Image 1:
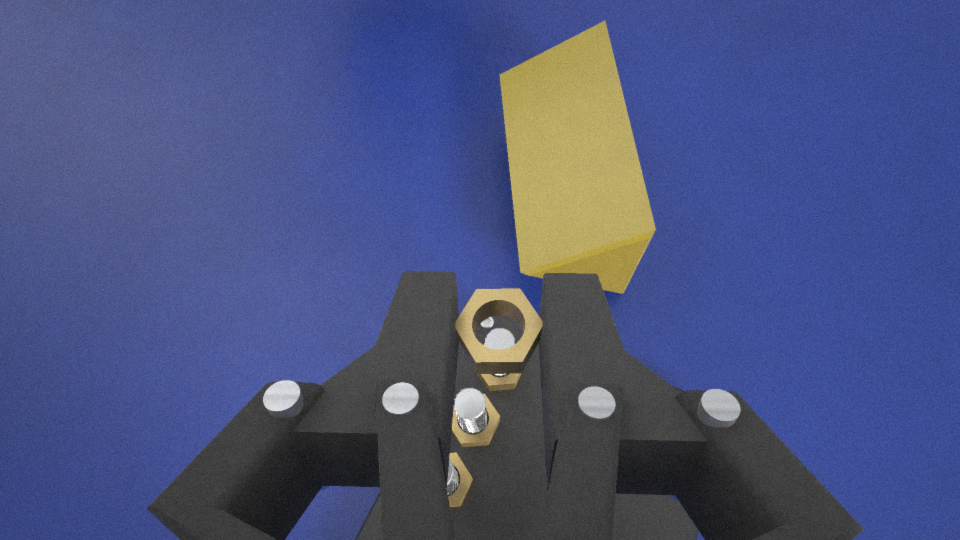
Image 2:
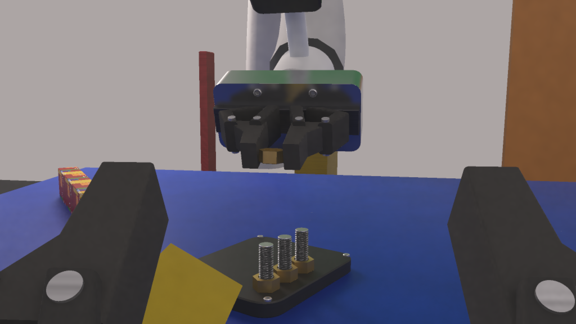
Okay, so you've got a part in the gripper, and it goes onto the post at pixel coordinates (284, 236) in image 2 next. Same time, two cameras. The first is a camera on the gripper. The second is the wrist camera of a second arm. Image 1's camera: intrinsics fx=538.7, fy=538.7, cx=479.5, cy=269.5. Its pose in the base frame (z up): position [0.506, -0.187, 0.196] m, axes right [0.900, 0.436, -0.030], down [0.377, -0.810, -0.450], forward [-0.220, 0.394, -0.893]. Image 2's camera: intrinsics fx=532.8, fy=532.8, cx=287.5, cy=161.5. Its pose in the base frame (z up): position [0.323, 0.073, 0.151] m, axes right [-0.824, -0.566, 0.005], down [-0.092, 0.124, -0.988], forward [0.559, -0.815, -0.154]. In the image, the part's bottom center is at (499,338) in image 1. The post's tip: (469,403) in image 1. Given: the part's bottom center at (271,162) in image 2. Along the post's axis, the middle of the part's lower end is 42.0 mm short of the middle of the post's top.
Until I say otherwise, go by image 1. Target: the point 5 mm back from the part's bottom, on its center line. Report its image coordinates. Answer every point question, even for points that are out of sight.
(498,328)
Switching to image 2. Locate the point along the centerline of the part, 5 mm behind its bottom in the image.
(271,153)
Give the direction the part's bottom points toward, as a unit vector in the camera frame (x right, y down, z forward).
[-0.02, 0.99, 0.17]
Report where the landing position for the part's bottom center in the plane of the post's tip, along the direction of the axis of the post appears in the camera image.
(271,236)
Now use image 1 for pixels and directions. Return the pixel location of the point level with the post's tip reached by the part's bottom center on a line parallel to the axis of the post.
(498,396)
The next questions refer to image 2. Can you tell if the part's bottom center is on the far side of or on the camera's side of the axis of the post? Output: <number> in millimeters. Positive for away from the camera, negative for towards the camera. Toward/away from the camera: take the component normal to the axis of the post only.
-0.4
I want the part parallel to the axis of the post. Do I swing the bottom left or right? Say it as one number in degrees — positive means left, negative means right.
-1
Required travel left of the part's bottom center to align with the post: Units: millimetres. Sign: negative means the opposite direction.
-7.3
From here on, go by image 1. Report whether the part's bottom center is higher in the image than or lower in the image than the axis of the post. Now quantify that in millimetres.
1.6 mm higher
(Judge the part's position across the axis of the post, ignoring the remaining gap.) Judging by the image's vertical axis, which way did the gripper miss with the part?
Up
